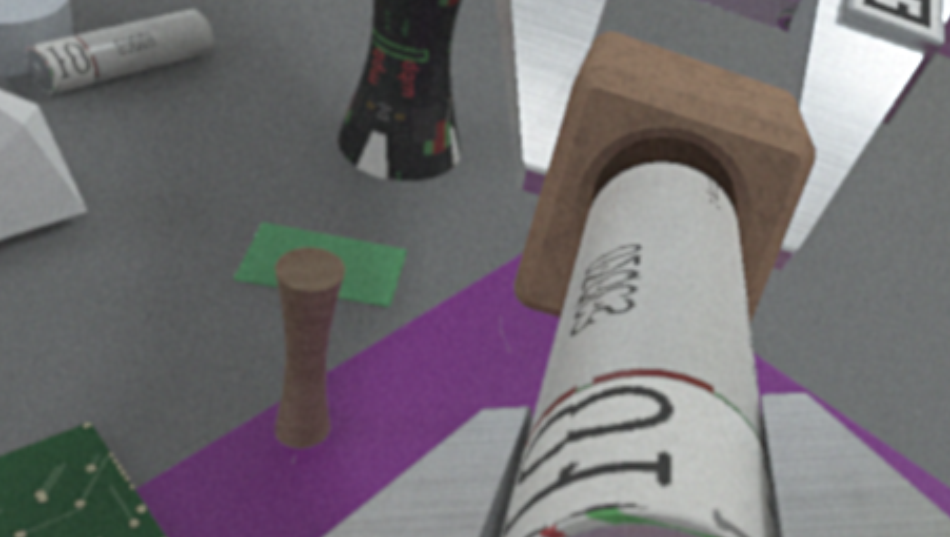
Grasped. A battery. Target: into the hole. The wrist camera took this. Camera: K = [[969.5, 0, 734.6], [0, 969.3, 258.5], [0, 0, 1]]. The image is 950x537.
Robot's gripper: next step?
It's lined up and straight, so guide it straight in.

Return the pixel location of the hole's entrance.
(664,212)

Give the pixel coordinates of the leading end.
(662,234)

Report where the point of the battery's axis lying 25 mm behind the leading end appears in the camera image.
(656,329)

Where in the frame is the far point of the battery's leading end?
(658,301)

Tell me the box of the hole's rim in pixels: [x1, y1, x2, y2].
[590, 140, 737, 278]

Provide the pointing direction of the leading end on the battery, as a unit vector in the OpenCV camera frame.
[-0.04, -0.39, 0.92]

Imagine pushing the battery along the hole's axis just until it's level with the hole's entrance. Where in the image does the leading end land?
(664,212)

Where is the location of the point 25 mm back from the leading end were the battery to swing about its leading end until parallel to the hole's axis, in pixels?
(656,329)
